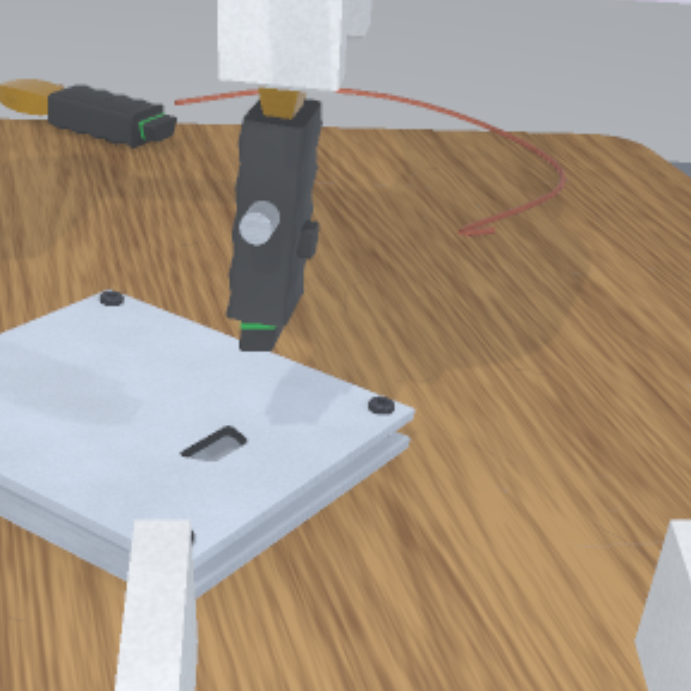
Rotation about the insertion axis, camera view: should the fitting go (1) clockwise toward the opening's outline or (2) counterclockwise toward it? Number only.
1
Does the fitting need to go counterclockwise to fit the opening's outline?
No
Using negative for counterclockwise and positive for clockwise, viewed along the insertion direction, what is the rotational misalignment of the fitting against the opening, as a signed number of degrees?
-23°
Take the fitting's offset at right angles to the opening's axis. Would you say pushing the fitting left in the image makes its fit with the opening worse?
No
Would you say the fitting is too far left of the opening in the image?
No
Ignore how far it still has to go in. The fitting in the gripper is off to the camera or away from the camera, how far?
To the camera, 2 mm.
